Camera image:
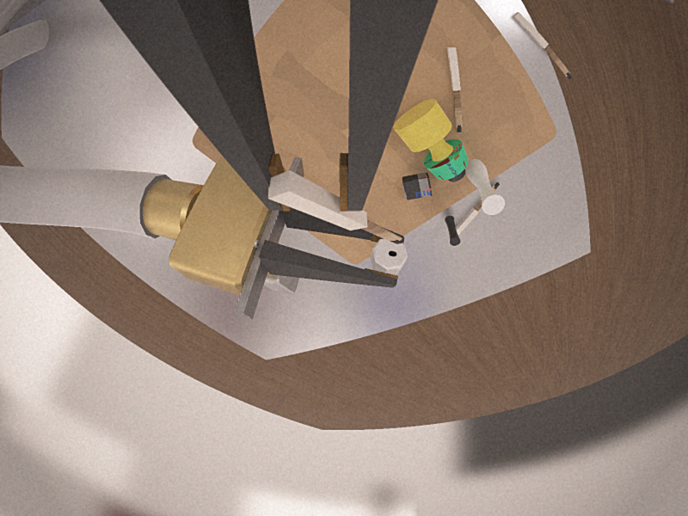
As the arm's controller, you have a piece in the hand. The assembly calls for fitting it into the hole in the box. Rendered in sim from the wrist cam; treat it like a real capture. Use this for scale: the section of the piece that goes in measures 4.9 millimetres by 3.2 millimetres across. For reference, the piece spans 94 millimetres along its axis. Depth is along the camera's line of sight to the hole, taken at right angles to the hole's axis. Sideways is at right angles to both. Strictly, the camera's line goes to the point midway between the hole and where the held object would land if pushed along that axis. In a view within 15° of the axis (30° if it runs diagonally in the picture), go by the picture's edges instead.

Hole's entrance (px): (392, 253)
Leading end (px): (399, 241)
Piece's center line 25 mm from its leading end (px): (381, 232)
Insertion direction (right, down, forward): [0.00, 0.39, 0.92]
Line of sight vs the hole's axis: 25°
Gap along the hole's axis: 26.1 mm
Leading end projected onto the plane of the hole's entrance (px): (391, 258)
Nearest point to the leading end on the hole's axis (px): (399, 235)
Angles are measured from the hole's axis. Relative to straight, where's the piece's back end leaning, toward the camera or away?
It's leaning toward the camera.
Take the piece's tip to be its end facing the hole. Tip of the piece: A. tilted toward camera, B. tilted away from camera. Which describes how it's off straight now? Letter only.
B
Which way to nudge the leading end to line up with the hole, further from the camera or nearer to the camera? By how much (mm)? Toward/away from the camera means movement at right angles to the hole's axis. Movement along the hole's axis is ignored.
3.6 mm further
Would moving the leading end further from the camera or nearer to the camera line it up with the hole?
Further
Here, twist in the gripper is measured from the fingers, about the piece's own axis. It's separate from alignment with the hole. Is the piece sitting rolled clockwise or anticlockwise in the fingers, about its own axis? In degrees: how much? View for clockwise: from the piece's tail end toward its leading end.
Hard to tell from this view: somewhere between 26° clockwise and 9° anticlockwise. A closer look or another angle would help.
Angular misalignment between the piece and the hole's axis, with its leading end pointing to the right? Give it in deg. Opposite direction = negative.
22
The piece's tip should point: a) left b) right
a
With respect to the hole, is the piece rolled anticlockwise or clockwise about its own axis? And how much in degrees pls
Hard to tell from this view: somewhere between 1° anticlockwise and 35° anticlockwise. A closer look or another angle would help.
